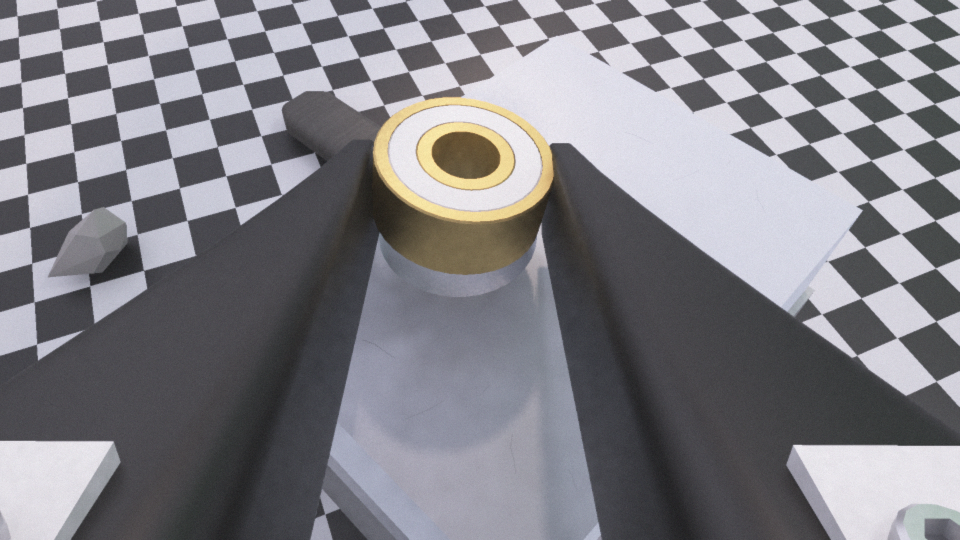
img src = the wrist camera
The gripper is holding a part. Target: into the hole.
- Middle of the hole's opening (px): [458, 231]
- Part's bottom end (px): [457, 208]
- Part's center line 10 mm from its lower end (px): [464, 162]
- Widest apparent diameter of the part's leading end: 169 px
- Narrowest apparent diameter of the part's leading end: 122 px
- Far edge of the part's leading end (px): [457, 150]
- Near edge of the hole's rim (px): [457, 296]
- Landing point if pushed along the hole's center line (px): [456, 248]
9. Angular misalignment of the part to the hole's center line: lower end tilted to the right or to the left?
Left
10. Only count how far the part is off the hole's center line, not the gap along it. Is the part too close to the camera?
Yes.
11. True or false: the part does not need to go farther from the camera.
False
